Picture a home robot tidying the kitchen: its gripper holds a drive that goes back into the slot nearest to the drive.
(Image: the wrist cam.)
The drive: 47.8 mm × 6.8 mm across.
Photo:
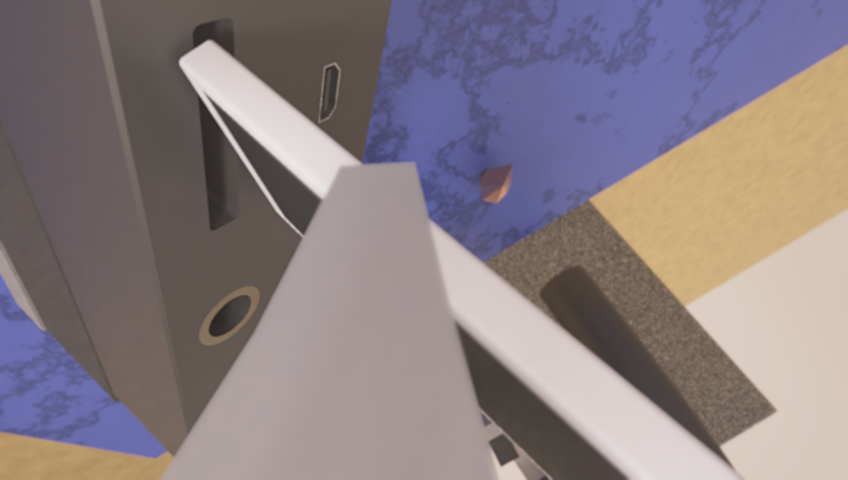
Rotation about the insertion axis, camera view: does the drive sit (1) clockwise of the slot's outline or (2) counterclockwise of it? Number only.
2
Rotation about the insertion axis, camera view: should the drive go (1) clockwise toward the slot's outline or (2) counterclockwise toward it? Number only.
1
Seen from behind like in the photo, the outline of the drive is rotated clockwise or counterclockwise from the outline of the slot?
counterclockwise
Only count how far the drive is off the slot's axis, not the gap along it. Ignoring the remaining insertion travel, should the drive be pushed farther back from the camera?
No.
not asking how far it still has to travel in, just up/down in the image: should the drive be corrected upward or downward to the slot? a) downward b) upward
a
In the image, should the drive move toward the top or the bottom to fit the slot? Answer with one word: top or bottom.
bottom
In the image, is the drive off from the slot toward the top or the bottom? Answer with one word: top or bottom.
top
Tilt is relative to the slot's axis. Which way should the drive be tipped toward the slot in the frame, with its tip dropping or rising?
dropping
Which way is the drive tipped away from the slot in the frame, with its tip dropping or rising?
rising
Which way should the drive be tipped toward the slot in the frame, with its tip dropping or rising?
dropping
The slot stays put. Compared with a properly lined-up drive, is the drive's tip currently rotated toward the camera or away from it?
The tip is rotated 7° away from the camera.
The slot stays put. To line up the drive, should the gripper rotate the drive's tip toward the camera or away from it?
Rotate the tip 7° toward the camera.
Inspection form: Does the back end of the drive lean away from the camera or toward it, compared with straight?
The back end leans 7° toward the camera.
